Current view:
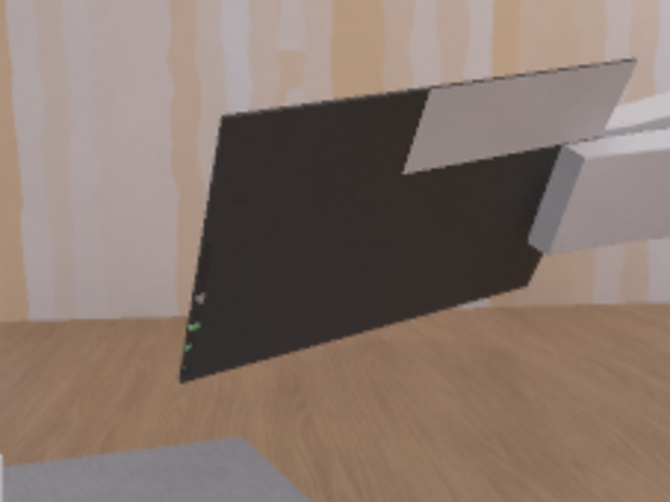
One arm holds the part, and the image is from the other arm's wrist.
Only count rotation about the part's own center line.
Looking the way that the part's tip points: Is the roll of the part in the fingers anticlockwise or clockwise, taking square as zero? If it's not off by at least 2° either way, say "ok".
anticlockwise
